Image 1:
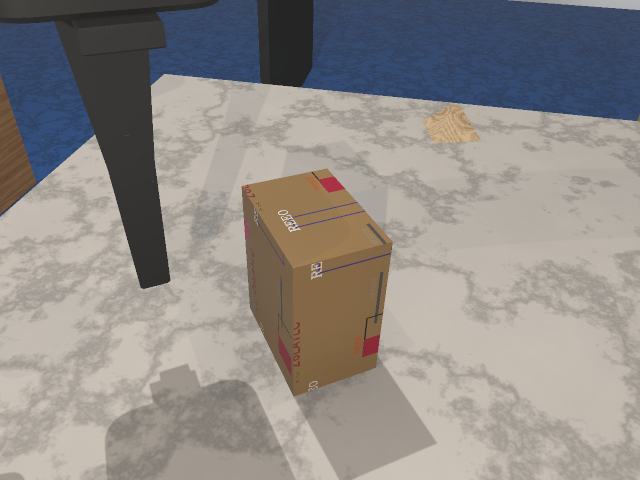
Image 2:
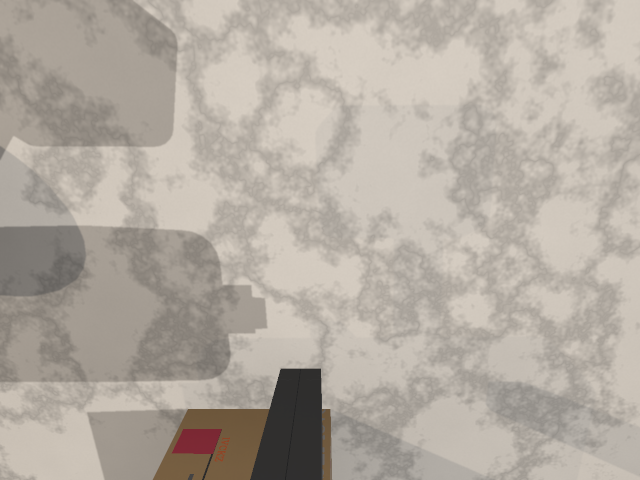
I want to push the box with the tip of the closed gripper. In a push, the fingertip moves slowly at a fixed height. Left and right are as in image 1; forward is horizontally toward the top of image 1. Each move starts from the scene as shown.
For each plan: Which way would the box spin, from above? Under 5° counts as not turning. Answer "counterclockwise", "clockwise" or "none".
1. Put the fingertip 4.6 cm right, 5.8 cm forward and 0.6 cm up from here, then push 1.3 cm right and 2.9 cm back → none
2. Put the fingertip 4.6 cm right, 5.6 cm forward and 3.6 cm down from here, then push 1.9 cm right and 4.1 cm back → none
